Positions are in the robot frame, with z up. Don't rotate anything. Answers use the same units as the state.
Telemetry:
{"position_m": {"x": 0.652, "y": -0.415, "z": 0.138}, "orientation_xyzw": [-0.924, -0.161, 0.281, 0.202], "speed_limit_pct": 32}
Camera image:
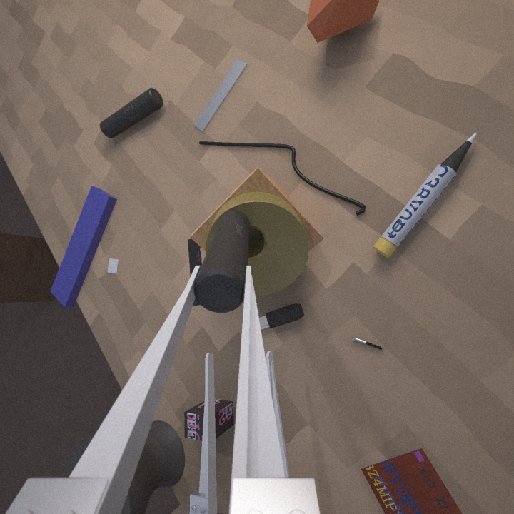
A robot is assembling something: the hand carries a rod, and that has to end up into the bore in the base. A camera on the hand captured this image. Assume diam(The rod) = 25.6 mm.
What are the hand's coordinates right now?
{"x": 0.652, "y": -0.415, "z": 0.138}

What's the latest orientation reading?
[-0.924, -0.161, 0.281, 0.202]
